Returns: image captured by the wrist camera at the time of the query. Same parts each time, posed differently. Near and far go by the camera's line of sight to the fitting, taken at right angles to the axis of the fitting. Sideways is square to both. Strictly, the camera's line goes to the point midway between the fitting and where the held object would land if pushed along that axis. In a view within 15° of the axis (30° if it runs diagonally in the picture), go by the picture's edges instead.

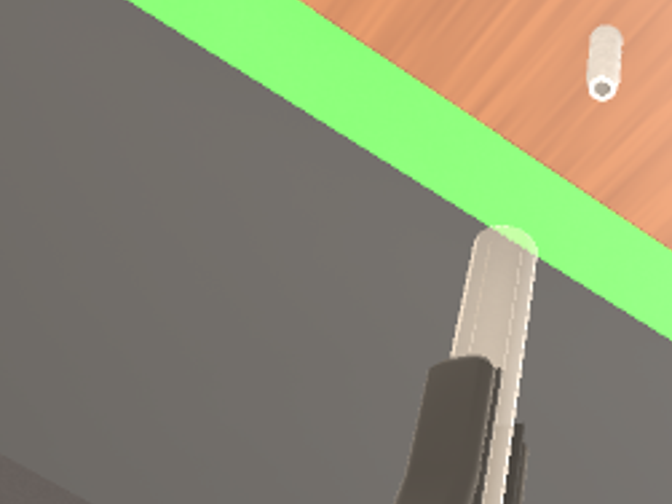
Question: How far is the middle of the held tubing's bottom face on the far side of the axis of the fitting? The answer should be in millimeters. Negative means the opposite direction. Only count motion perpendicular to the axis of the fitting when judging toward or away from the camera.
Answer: 28.1

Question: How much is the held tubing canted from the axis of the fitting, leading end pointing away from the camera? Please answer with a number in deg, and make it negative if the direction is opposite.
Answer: 0

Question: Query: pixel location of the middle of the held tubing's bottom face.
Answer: (505, 249)

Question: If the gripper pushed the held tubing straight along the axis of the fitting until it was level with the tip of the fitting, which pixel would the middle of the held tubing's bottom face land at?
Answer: (505, 247)

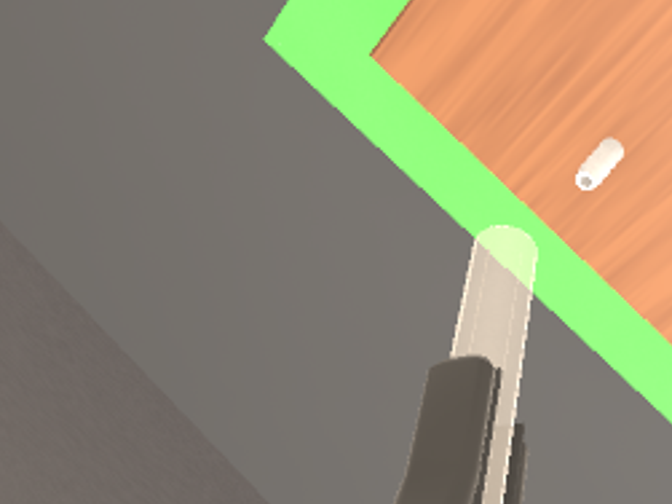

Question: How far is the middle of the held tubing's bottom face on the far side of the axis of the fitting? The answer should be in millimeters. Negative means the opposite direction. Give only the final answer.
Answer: -2.6

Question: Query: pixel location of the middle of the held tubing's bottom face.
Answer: (505, 249)

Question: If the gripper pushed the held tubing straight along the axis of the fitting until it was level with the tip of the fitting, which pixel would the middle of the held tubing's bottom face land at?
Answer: (582, 161)

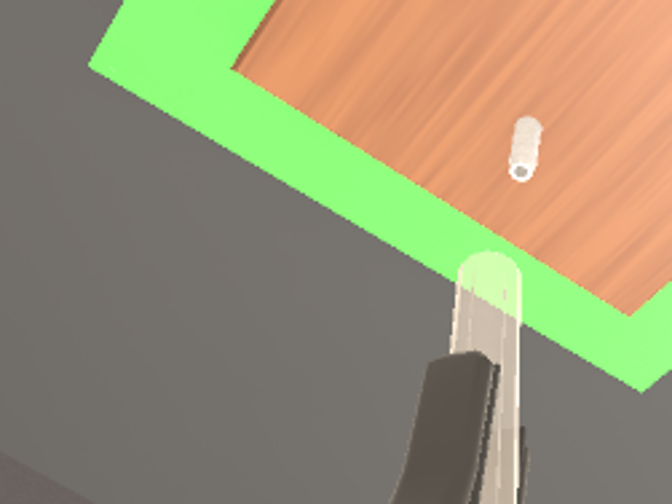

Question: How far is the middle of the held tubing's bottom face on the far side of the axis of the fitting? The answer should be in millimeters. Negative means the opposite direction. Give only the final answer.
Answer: 4.2

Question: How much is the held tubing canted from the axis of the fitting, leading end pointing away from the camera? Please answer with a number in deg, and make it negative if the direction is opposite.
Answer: 8

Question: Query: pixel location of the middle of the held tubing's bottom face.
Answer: (489, 276)

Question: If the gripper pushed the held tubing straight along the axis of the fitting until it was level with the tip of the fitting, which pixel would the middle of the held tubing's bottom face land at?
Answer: (505, 190)

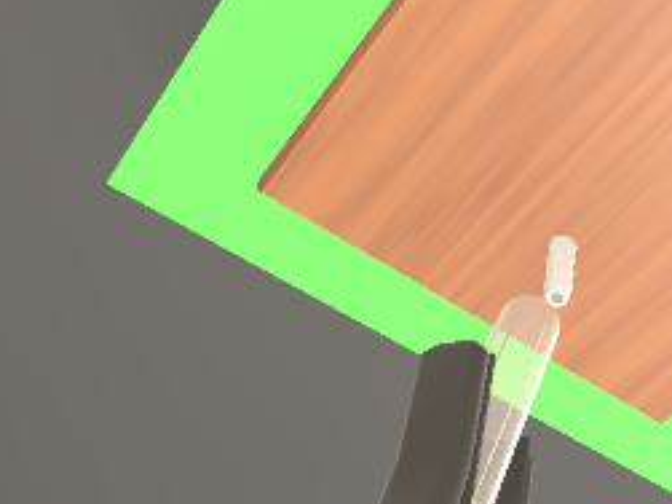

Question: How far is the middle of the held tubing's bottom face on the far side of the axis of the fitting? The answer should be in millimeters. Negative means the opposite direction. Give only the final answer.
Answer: 1.8

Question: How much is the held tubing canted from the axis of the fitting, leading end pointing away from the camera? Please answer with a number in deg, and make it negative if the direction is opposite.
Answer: 18

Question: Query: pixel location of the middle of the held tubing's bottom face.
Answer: (530, 322)

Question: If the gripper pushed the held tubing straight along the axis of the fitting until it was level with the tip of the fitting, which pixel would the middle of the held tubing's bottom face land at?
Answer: (533, 304)

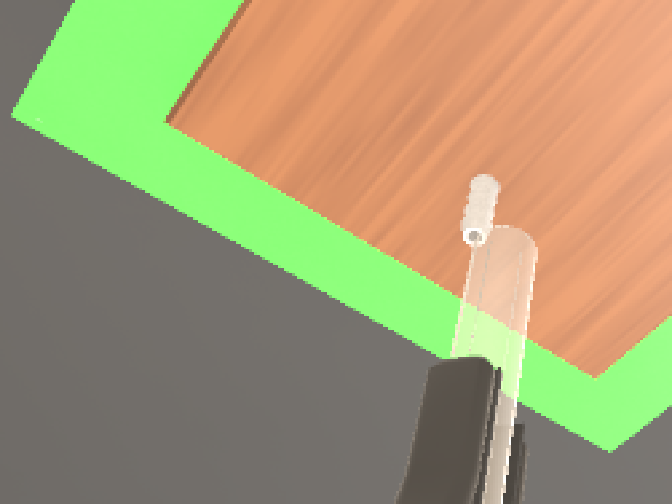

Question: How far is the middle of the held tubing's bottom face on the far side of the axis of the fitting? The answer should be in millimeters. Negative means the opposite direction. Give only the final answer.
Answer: -2.3

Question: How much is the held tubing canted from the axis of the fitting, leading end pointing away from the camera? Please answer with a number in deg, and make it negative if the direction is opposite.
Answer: 0

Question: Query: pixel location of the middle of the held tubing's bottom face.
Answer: (505, 249)

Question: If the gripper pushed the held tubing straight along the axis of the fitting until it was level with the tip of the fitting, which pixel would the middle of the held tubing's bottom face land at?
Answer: (508, 230)

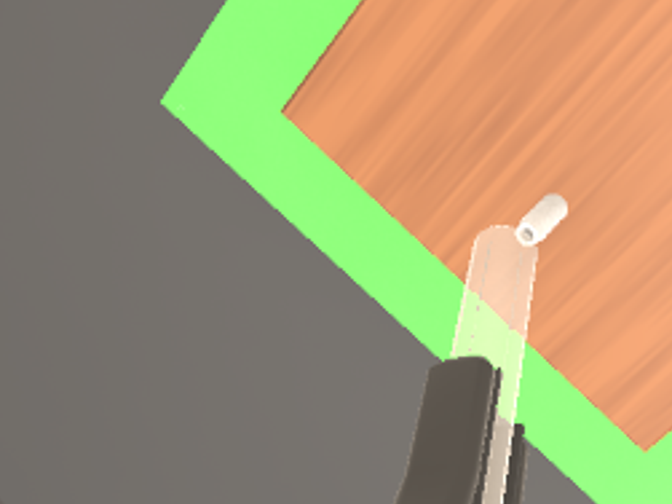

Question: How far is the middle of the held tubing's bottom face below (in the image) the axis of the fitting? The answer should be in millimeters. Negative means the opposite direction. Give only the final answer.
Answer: 0.2

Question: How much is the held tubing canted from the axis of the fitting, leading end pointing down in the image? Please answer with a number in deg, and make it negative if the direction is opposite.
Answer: -17

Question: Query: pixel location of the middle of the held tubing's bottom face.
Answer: (505, 249)

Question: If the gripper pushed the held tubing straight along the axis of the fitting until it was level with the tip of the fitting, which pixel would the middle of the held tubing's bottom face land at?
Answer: (519, 235)

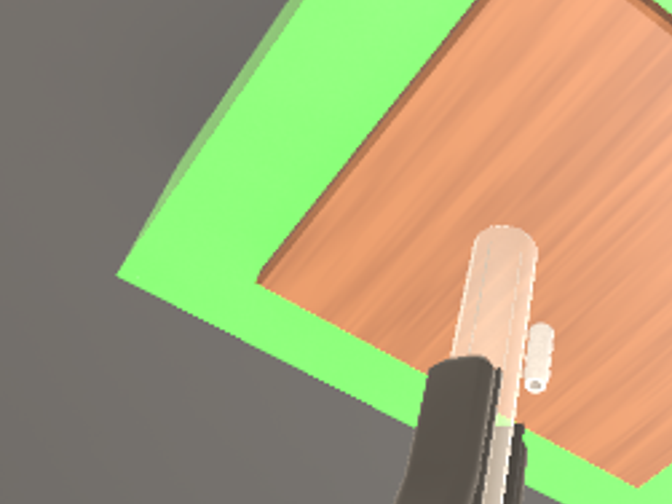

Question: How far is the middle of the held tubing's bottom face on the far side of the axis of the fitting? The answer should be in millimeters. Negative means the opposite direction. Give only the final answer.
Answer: -29.4

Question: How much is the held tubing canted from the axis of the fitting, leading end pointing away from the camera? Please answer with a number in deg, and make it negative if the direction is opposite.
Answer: 0

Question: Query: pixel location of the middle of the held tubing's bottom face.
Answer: (505, 249)

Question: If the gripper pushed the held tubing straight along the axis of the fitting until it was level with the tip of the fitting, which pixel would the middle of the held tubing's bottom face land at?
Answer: (507, 238)
